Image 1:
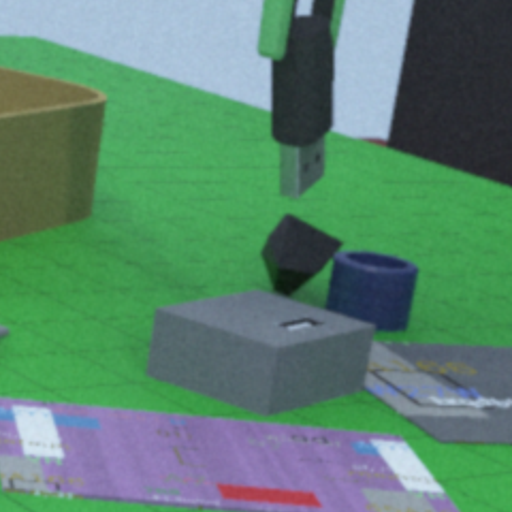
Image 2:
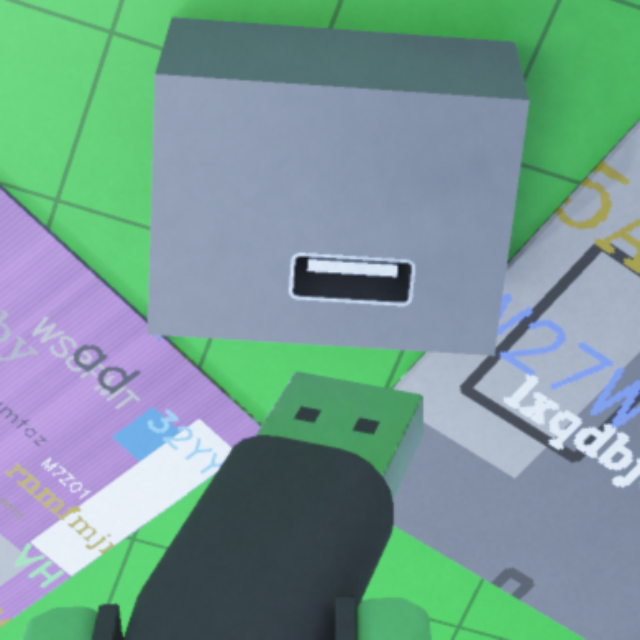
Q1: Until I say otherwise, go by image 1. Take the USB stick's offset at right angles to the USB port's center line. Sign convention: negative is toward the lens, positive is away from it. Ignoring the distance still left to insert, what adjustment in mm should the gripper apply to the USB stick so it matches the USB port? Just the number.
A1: -3.2
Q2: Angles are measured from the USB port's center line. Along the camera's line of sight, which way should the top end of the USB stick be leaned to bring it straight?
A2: Away from the camera
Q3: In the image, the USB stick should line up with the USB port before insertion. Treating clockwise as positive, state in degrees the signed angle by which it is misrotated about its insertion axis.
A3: -6°
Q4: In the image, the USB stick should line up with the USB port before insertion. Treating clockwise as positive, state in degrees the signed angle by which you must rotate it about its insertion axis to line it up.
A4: +6°
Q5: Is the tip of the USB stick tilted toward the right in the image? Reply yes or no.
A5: yes
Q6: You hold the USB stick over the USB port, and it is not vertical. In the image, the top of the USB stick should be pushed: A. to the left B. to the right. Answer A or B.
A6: B
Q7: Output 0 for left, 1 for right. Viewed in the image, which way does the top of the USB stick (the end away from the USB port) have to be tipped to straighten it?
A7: 1
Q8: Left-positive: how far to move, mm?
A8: -4.8 mm
